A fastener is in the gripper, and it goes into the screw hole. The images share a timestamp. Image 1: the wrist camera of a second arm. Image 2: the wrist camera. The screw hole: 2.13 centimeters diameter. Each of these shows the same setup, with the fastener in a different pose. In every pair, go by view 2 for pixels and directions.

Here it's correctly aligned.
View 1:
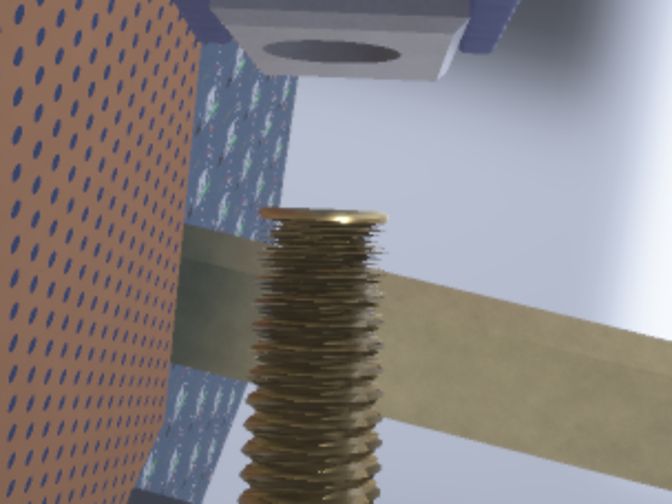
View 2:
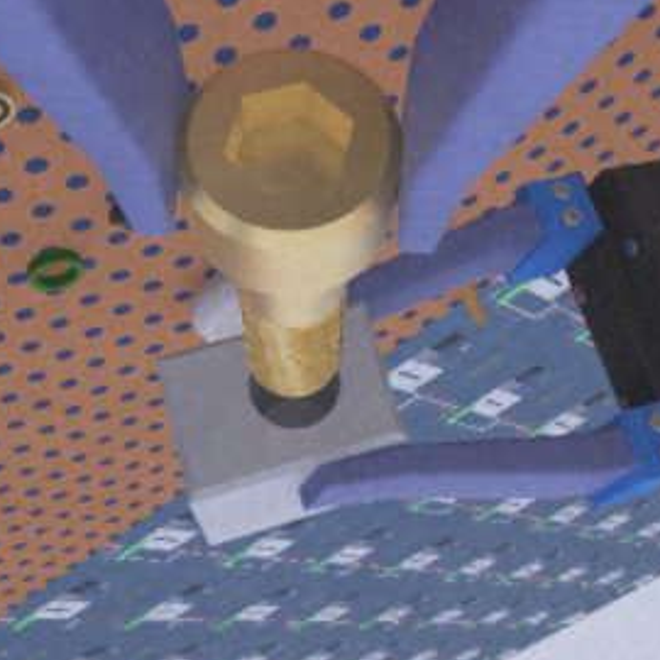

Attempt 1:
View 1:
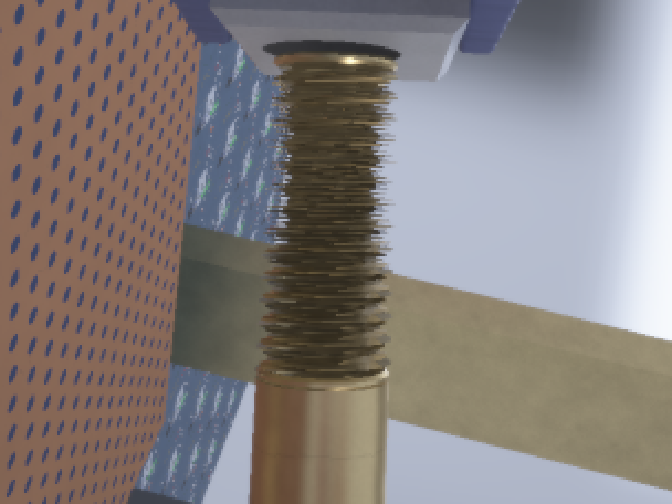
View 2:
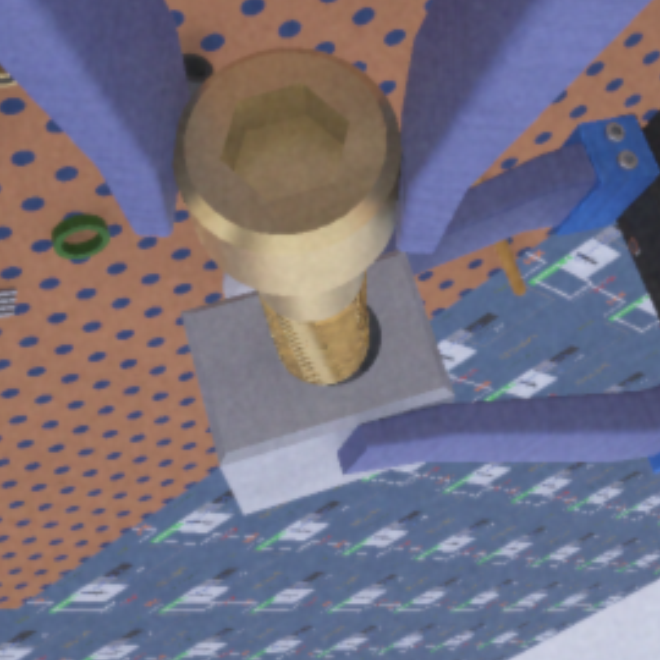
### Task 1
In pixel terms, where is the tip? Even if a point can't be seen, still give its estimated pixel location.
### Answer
x=323, y=341

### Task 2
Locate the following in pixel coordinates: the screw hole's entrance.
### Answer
x=331, y=336

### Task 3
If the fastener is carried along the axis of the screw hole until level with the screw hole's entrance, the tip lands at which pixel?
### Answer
x=323, y=341

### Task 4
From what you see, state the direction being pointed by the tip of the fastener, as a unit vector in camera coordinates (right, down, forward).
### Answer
[0.02, 0.40, 0.92]

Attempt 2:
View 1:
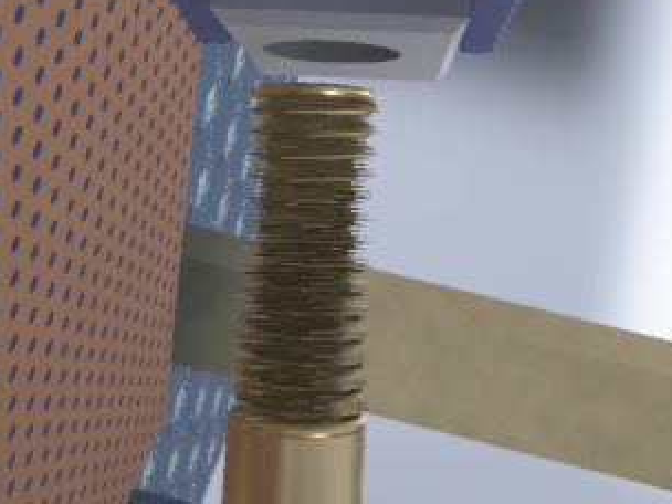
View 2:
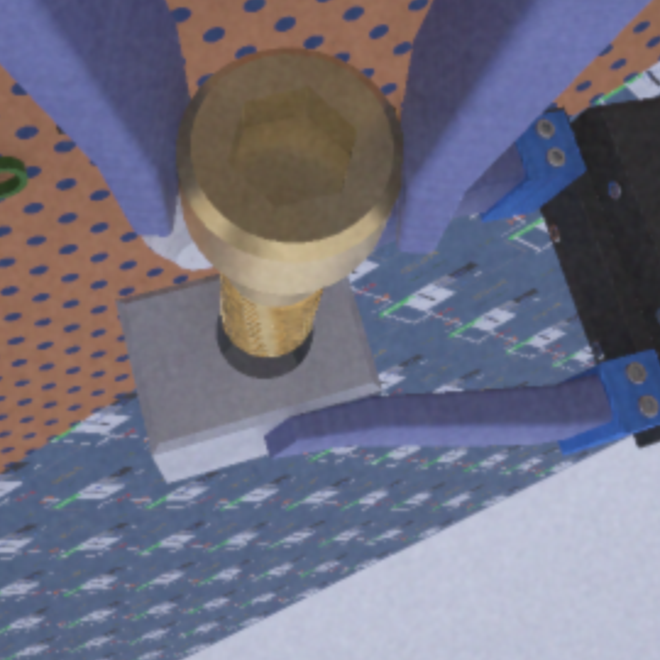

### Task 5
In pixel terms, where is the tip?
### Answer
x=267, y=313

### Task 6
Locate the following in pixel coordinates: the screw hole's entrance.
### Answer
x=265, y=330

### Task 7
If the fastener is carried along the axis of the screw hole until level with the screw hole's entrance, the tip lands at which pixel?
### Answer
x=266, y=319

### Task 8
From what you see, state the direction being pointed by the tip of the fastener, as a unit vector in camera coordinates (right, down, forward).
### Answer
[-0.11, 0.33, 0.94]

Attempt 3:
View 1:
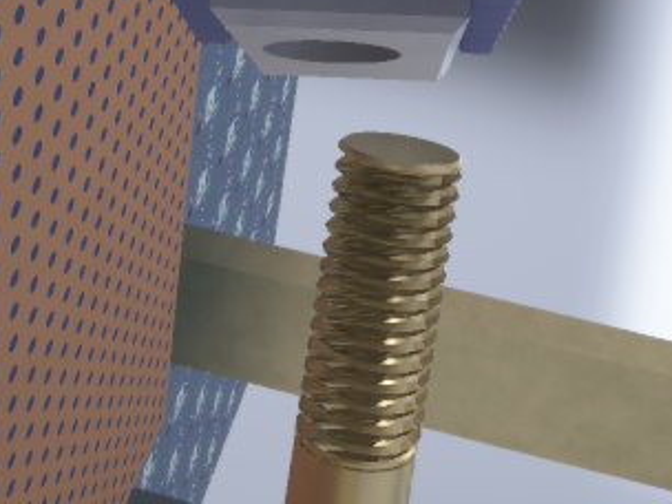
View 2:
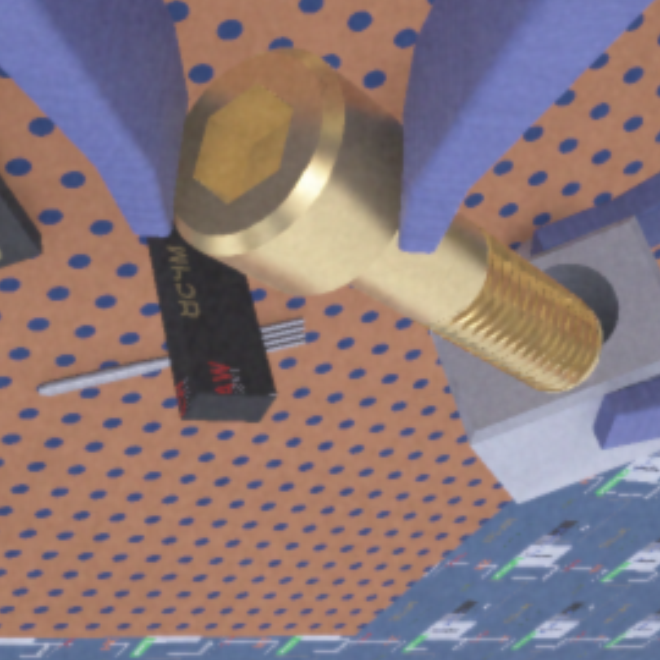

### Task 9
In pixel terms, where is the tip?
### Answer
x=558, y=345

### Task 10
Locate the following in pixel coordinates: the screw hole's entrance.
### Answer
x=567, y=309

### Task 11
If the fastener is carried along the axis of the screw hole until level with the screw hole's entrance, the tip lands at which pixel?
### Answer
x=566, y=365

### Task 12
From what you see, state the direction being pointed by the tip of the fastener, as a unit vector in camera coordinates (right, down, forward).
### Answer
[0.57, 0.38, 0.73]

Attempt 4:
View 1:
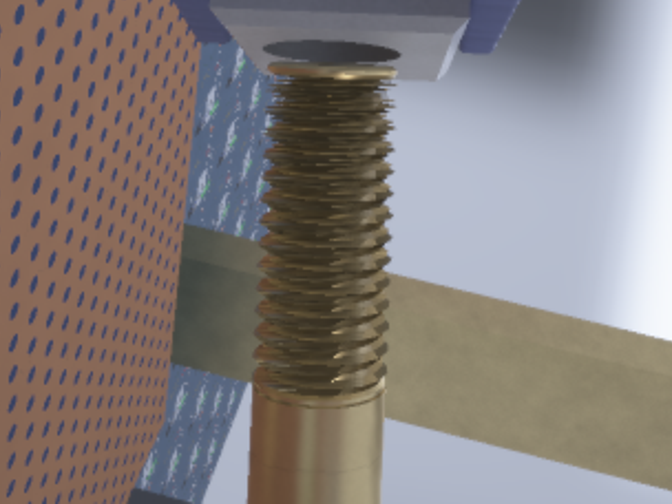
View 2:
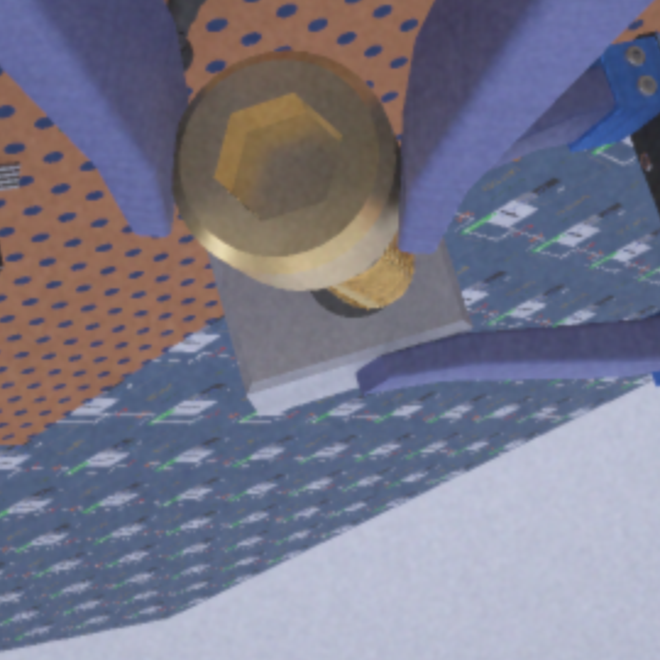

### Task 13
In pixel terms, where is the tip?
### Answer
x=370, y=264

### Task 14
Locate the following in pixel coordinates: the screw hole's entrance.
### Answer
x=353, y=269

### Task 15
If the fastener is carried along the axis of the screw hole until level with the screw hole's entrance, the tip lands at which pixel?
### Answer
x=370, y=266

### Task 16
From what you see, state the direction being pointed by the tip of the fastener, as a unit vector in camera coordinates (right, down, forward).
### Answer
[0.14, 0.21, 0.97]

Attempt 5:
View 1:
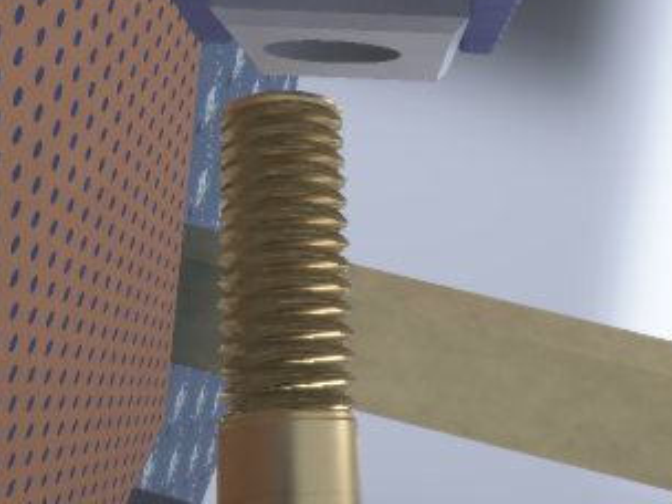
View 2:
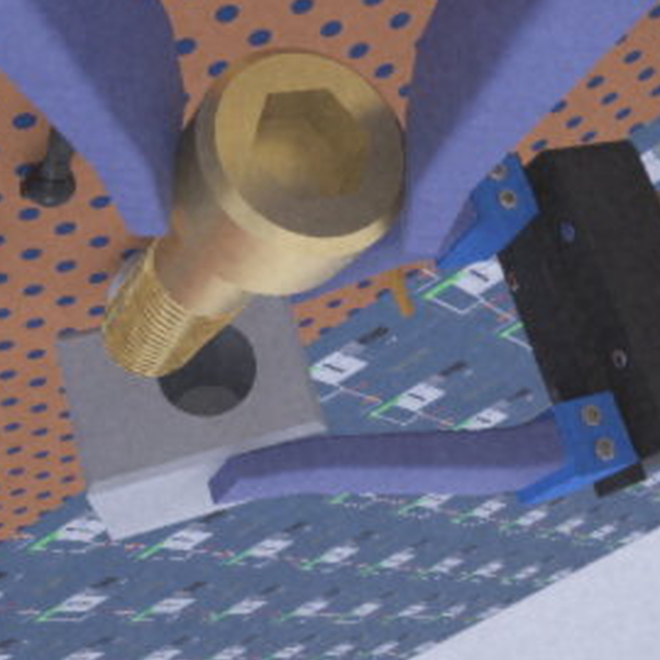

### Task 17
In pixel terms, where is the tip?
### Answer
x=148, y=331

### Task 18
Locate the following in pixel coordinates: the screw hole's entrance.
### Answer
x=206, y=367

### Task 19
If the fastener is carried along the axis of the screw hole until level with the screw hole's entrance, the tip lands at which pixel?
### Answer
x=150, y=343

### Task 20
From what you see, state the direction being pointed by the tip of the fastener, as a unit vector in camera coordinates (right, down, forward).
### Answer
[-0.39, 0.37, 0.85]
